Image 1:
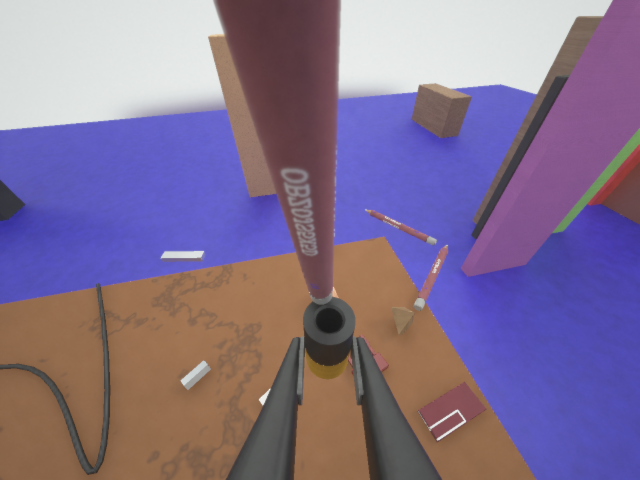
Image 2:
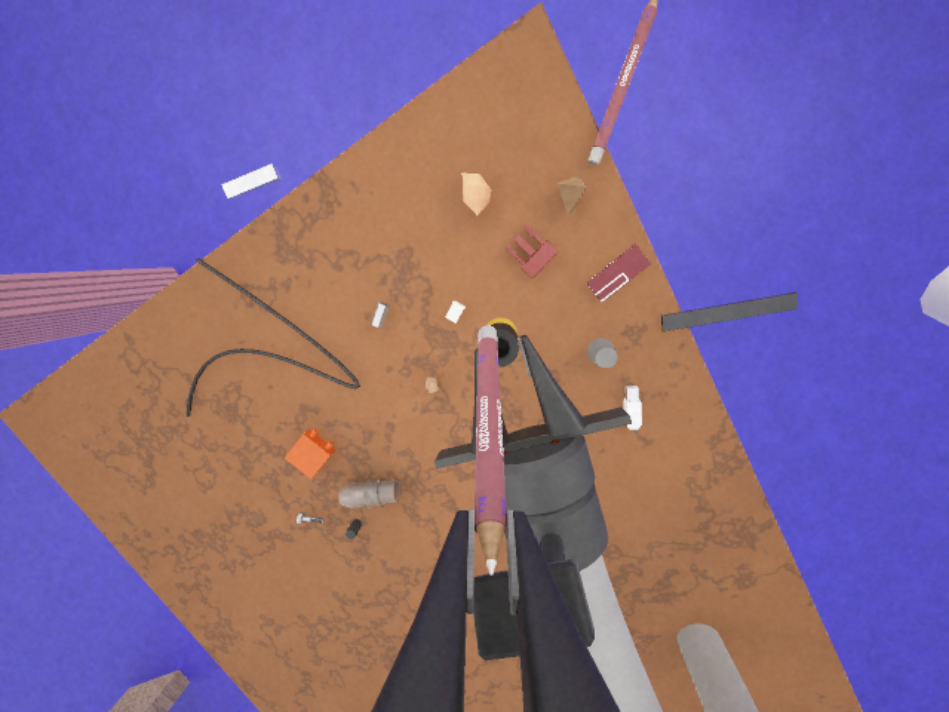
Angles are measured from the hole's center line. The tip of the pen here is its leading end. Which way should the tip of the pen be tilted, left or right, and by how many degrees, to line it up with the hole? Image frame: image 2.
Right, 4 degrees
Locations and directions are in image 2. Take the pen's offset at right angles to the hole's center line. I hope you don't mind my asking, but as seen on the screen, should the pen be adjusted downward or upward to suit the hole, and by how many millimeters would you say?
Downward, 10.2 mm
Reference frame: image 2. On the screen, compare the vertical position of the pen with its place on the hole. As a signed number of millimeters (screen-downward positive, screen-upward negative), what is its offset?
-10.2 mm
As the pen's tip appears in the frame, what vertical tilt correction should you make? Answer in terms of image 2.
Tip tilted down
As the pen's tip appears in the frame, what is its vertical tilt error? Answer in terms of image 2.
Tip tilted up
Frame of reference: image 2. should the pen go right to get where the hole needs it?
yes
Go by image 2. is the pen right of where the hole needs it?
no
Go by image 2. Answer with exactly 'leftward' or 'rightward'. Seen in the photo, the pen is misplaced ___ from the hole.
leftward
